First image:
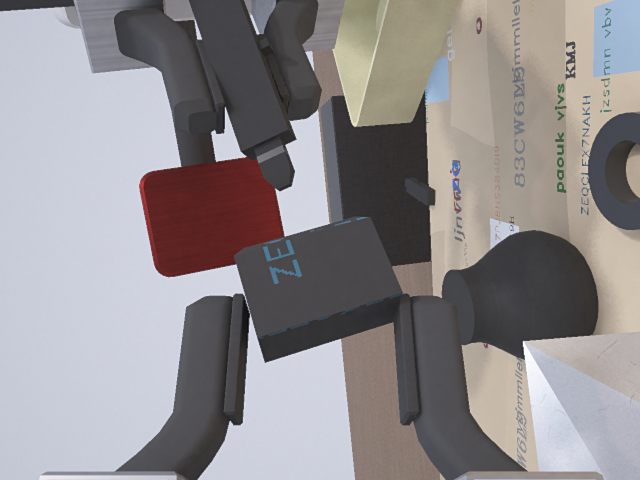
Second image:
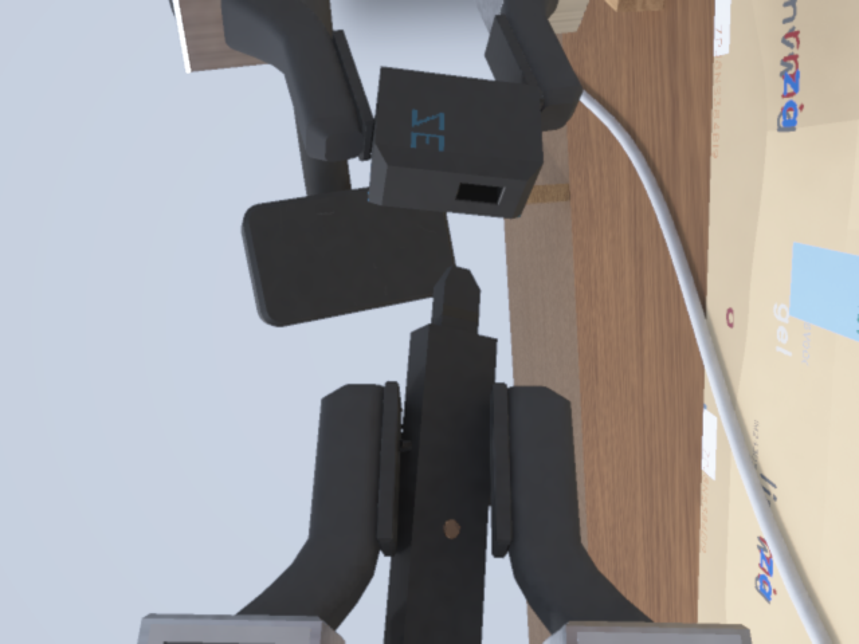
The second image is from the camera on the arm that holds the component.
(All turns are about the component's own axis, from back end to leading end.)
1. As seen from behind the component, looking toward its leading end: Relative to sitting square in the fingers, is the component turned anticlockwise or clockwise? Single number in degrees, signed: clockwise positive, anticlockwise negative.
+29
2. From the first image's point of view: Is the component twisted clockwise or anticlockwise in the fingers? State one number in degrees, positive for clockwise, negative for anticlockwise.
-29
